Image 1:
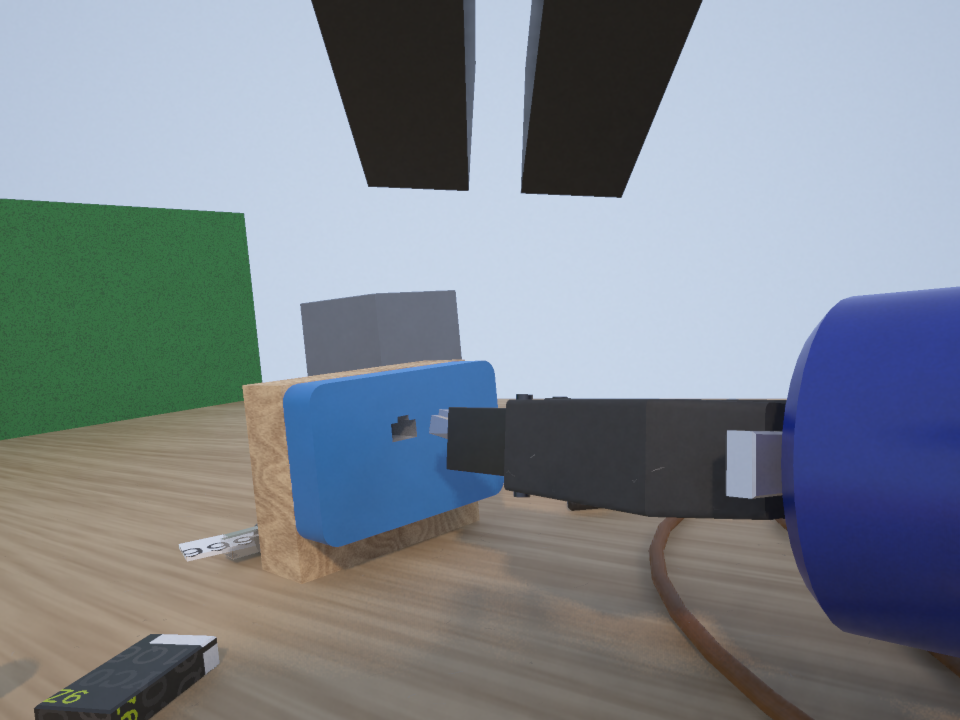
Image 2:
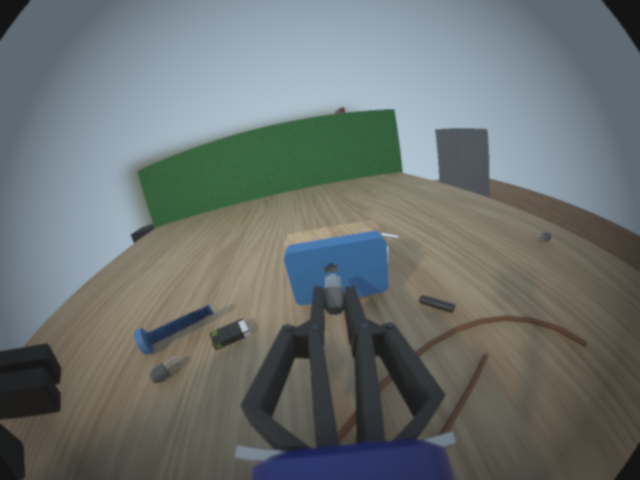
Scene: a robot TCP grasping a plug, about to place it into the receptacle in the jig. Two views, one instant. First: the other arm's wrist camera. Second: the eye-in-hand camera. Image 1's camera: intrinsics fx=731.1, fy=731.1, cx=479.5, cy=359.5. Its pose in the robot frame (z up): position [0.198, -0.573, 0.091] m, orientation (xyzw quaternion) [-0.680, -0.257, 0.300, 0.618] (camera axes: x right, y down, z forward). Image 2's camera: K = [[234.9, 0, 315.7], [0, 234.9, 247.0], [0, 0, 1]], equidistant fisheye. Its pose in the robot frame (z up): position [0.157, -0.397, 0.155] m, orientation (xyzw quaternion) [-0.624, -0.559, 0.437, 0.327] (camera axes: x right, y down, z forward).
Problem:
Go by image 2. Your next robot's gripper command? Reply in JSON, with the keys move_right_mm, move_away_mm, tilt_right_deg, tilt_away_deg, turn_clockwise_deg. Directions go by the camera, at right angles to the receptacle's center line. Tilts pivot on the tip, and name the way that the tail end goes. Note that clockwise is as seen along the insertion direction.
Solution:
{"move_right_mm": -0.1, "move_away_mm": 3.3, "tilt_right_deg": 1, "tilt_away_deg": -9, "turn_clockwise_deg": -10}
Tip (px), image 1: [442, 424]
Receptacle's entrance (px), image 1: [404, 430]
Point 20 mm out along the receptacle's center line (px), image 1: [438, 433]
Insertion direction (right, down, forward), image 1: [-0.69, 0.02, 0.72]
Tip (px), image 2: [332, 279]
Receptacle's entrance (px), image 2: [331, 269]
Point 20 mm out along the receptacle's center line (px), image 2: [332, 281]
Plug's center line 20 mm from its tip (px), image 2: [333, 296]
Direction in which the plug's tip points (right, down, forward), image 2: [0.00, -0.54, 0.84]
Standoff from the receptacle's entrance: 22.3 mm
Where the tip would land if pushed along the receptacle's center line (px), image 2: [330, 265]
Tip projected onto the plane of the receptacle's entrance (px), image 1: [403, 421]
